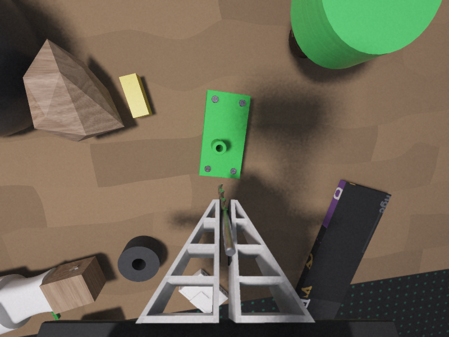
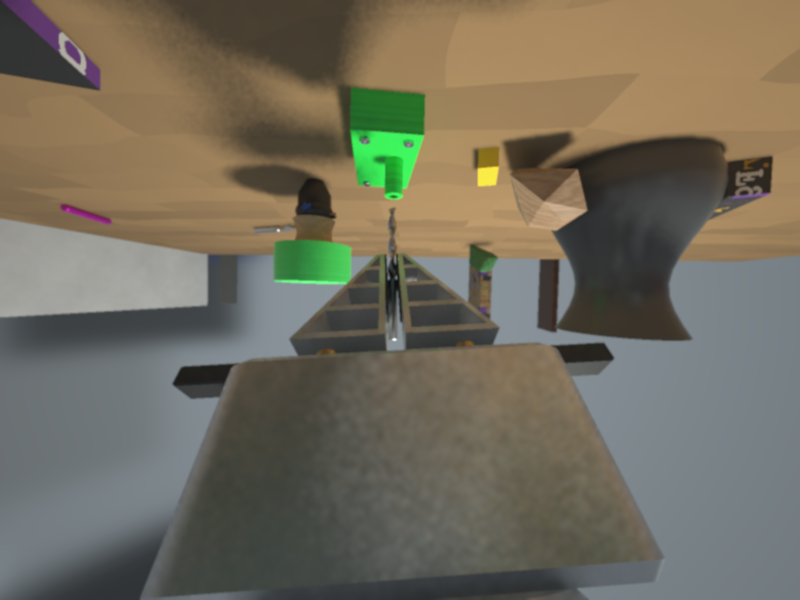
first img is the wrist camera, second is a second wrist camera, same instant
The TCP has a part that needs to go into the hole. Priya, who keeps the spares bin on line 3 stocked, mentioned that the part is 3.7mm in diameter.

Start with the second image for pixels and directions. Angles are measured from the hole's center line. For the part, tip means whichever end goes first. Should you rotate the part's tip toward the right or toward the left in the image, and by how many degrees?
Toward the right, 2°
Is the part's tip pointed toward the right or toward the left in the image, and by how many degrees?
Toward the left, 2°
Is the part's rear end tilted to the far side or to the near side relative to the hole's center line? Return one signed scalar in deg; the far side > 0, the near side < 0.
-8
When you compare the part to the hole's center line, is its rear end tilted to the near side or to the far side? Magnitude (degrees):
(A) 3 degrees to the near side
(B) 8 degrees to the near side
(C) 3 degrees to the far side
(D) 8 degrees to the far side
B
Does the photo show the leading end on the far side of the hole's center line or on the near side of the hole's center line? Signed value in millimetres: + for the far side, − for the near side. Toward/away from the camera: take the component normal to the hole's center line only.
-20.1
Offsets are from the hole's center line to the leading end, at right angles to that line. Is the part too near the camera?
Yes
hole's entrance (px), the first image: [219, 148]
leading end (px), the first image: [220, 185]
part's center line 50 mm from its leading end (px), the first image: [229, 246]
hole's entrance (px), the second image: [393, 196]
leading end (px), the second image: [392, 208]
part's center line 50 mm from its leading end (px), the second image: [392, 332]
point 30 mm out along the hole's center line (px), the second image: [391, 259]
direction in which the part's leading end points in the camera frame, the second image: [-0.01, -0.99, 0.11]
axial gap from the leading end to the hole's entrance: 11.6 mm
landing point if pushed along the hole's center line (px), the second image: [393, 179]
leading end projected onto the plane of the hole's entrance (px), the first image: [218, 180]
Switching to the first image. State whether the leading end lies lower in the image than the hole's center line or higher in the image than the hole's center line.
lower
